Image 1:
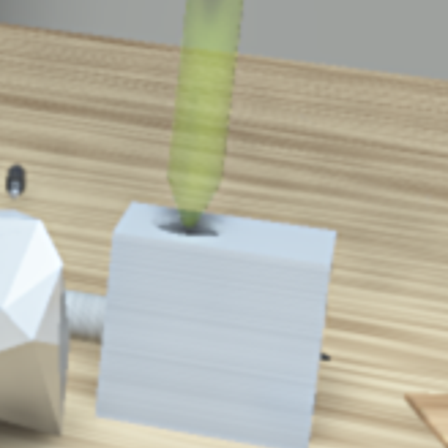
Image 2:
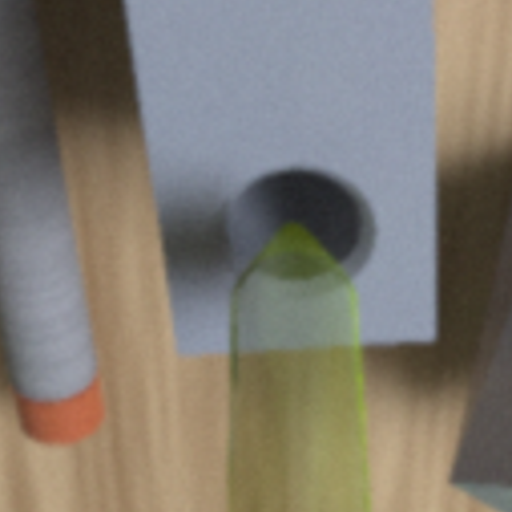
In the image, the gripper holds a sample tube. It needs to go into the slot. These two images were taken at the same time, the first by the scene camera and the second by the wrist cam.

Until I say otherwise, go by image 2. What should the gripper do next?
It's lined up and straight, so push it straight in.
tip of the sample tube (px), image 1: (188, 225)
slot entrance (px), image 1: (188, 225)
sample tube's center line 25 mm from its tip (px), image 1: (199, 132)
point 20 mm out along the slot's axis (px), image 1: (196, 151)
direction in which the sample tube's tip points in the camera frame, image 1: [-0.08, 0.98, 0.19]
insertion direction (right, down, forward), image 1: [-0.07, 0.98, 0.19]
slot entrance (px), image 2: (295, 234)
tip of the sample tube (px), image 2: (292, 235)
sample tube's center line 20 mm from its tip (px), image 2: (294, 345)
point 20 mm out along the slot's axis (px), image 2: (299, 345)
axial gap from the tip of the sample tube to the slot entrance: 0.2 mm
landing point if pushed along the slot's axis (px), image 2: (292, 235)
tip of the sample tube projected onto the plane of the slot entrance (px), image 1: (188, 225)
